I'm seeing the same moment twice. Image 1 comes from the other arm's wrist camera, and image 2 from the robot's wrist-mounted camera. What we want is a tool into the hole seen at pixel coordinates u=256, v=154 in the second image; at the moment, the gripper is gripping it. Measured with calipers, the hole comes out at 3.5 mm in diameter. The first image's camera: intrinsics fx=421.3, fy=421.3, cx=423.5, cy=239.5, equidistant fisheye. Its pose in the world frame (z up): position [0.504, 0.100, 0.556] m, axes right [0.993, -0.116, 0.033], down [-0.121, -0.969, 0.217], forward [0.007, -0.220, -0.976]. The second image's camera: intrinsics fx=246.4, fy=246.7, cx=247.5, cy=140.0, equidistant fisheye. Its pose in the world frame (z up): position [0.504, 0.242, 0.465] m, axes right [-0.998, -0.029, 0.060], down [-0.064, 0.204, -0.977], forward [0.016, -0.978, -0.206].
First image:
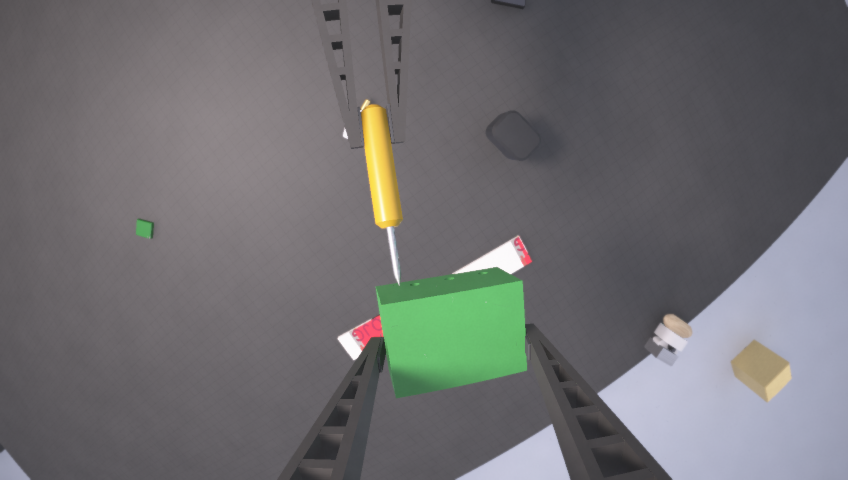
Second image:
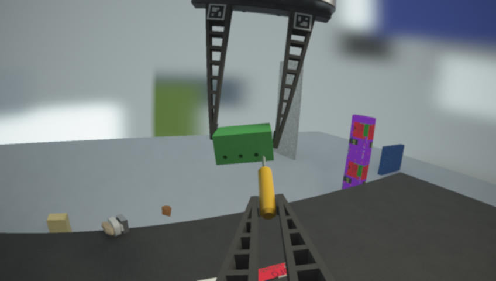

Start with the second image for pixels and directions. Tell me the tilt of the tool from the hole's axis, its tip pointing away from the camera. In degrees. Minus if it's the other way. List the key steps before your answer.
Tip at (263, 155)
50 mm back along its center line: (266, 196)
If it were straight, that would be at (265, 182)
The difference has a component of 15.4 px farther from the camera
At about 1.44 px/mm, that's 15.4 / 1.44 = 10.7 mm
Its rear end leans asin(10.7 / 50) = 12° that way, so its tip points closer to the camera
Final answer: -12
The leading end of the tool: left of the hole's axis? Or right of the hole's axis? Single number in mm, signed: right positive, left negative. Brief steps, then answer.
Tip at (263, 155), hole at (256, 154)
Gap along the axis ≈ 0.2 mm
Pushed straight in, it lands at (263, 155)
Its miss has a component of 6.8 px right
Scale that way ≈ 1.25 px/mm
Offset = 6.8 / 1.25 = 5.4 mm
Final answer: +5.4
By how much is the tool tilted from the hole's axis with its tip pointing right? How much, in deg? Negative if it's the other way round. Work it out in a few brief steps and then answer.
Tip at (263, 155)
50 mm back along its center line: (266, 196)
If it were straight, that would be at (265, 182)
The difference has a component of 1.3 px right
At about 1.62 px/mm, that's 1.3 / 1.62 = 0.8 mm
Its rear end leans asin(0.8 / 50) = 1° that way, so its tip points left
Final answer: -1
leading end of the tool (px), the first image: (399, 285)
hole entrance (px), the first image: (414, 284)
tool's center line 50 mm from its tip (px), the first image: (378, 149)
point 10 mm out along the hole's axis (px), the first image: (411, 257)
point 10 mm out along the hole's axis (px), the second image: (256, 159)
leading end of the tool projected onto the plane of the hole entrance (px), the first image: (399, 286)
